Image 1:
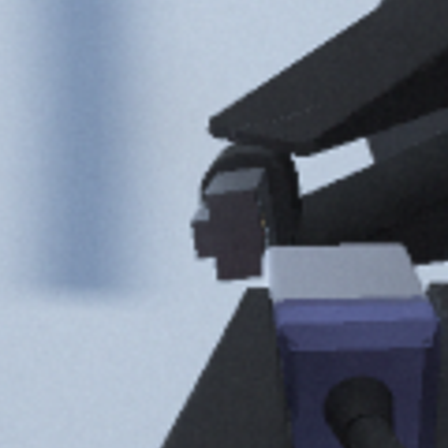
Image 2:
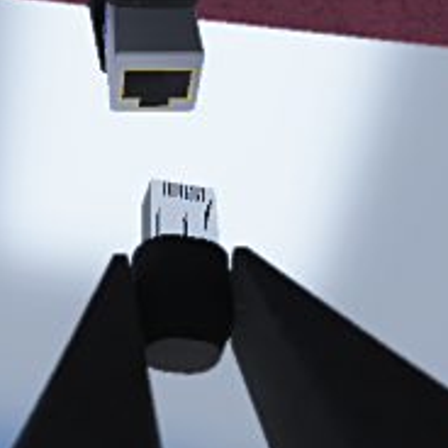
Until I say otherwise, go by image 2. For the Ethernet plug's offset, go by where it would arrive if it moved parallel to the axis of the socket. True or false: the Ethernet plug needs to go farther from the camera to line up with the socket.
False
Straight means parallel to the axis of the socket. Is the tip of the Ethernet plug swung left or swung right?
It's swung right.
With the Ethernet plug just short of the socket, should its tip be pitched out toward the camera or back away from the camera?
Out toward the camera
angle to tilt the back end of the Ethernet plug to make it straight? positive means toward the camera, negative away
-8°
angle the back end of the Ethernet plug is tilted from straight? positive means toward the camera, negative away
+8°
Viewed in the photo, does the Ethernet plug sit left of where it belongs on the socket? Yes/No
No
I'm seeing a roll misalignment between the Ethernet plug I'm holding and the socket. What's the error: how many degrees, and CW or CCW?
9° CW
